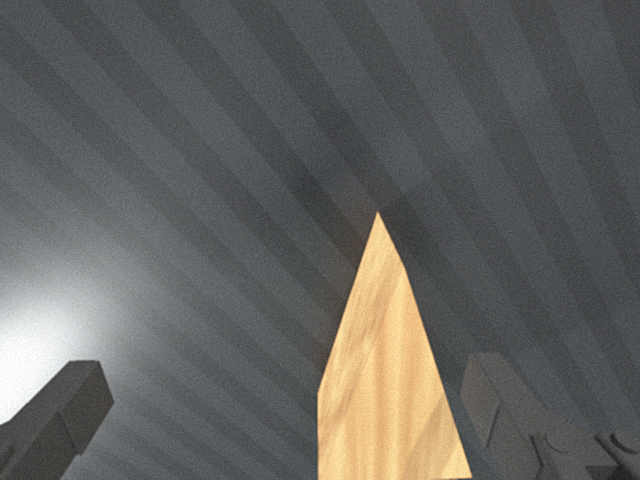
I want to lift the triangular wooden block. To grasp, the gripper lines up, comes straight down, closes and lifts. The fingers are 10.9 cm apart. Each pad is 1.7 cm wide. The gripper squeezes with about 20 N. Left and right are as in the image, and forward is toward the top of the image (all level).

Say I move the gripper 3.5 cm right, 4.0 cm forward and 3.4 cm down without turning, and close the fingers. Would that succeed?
Yes.
